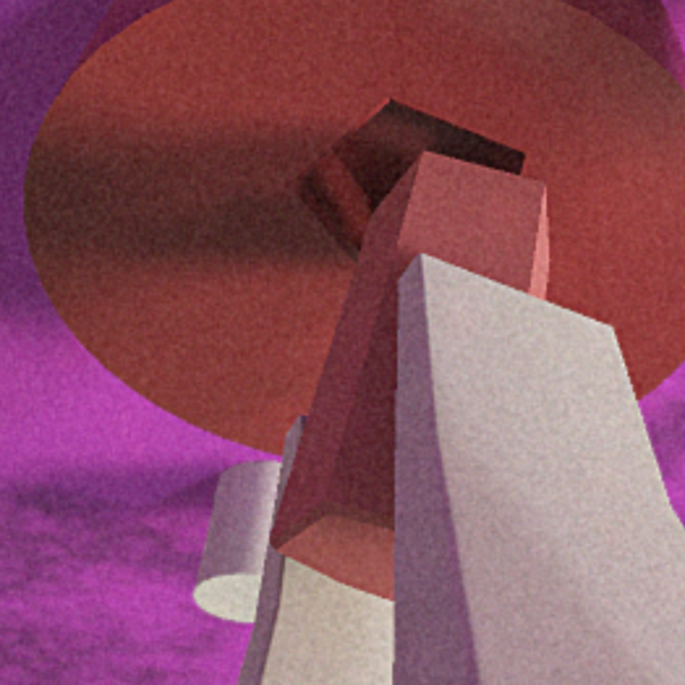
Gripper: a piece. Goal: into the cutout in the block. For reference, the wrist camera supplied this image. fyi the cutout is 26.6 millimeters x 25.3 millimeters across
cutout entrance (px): (413, 198)
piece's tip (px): (468, 215)
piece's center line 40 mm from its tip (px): (395, 546)
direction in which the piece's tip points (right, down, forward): [0.17, -0.74, 0.65]
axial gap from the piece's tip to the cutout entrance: 3.2 mm
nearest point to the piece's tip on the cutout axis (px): (412, 215)
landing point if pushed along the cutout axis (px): (467, 197)
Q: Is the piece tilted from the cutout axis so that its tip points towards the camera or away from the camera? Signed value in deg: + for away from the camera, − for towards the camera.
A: -7
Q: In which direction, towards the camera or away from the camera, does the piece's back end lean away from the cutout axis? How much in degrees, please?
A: away, 7°
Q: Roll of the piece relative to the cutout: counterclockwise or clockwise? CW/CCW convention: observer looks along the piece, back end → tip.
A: counterclockwise
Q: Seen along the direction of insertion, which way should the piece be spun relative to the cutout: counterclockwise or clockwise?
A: It should be spun clockwise.
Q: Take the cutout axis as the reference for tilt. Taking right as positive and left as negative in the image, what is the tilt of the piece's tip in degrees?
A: 10°
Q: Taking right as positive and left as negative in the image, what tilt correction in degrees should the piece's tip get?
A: -10°
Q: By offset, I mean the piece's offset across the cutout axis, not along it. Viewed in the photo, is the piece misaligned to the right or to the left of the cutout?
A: Right
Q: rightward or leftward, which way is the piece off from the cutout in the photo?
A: rightward
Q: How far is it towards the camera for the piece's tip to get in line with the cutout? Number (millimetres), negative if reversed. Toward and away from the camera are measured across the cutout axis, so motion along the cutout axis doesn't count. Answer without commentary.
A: -0.2
